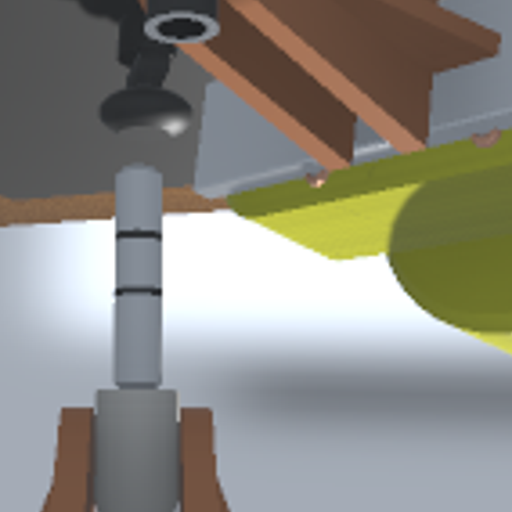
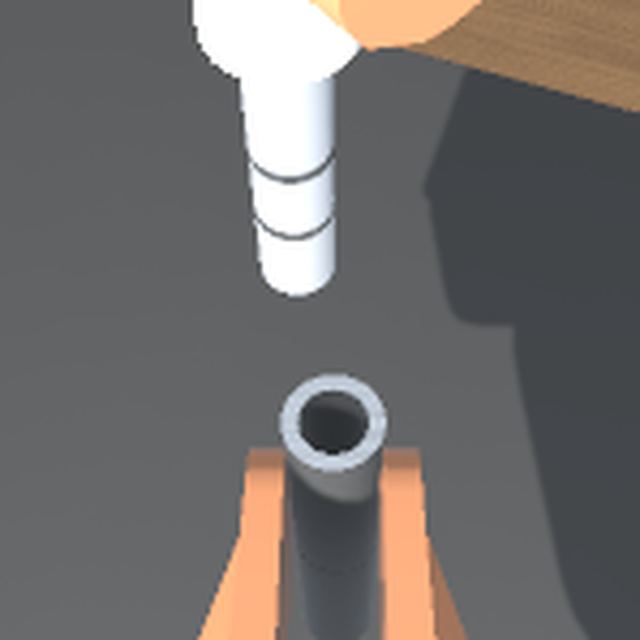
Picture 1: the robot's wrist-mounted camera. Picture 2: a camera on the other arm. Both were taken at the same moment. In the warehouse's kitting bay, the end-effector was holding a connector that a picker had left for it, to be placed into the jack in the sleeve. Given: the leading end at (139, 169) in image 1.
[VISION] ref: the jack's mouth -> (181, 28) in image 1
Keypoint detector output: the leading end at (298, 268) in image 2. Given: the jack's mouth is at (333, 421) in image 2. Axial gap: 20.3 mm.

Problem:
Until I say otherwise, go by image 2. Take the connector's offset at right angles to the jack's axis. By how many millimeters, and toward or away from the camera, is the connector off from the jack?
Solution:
5.2 mm away from the camera.

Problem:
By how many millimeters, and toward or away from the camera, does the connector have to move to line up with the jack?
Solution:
5.2 mm toward the camera.

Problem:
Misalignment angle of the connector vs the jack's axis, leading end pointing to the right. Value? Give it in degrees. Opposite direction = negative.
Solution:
0

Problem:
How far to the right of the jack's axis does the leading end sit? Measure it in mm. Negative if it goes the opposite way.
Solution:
-2.6
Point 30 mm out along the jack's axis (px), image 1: (180, 242)
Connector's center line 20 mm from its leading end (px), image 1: (138, 316)
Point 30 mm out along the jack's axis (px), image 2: (329, 256)
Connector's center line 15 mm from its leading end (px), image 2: (291, 161)
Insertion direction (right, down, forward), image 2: [0.00, 0.48, 0.88]
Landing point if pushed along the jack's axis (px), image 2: (305, 376)
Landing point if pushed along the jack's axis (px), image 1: (140, 24)
